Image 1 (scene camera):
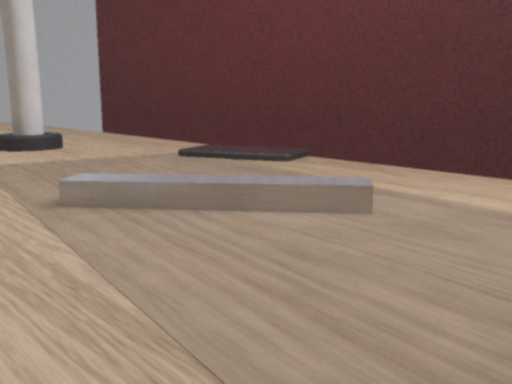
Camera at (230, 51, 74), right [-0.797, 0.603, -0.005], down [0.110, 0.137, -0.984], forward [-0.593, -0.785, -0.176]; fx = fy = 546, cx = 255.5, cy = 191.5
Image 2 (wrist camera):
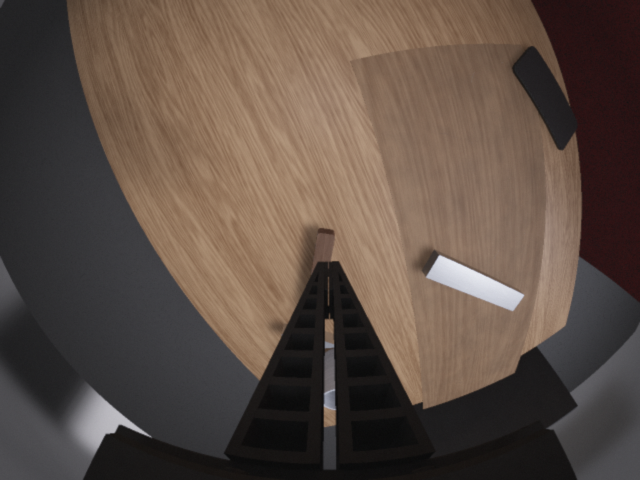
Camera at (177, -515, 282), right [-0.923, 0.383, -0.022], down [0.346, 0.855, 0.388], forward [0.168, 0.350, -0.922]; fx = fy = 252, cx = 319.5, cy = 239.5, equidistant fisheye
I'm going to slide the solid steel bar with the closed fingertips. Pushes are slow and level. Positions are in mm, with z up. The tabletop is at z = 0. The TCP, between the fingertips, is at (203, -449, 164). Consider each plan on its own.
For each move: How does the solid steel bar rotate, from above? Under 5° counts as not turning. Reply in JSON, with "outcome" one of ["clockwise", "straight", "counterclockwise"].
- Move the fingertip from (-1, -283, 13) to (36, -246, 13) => {"outcome": "clockwise"}
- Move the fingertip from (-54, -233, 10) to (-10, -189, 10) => {"outcome": "clockwise"}
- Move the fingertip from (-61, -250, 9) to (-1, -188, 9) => {"outcome": "clockwise"}
